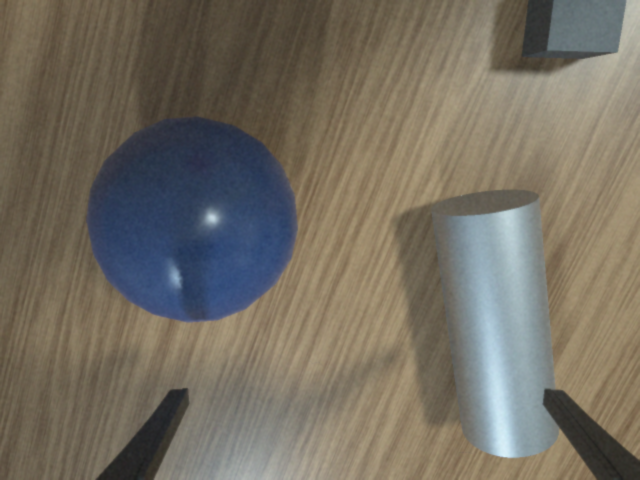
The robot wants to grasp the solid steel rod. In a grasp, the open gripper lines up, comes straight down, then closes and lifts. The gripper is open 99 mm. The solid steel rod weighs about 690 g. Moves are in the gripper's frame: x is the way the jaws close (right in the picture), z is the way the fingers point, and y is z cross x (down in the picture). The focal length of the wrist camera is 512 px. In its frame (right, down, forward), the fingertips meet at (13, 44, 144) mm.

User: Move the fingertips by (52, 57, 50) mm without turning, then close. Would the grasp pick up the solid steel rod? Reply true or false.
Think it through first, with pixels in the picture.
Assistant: Open fingertips: (360, 454) and (608, 455)
Their height above the table: 14 mm
Way in: clear.
Between the pads: nothing. They close 10 mm to the side of it.
Answer: false
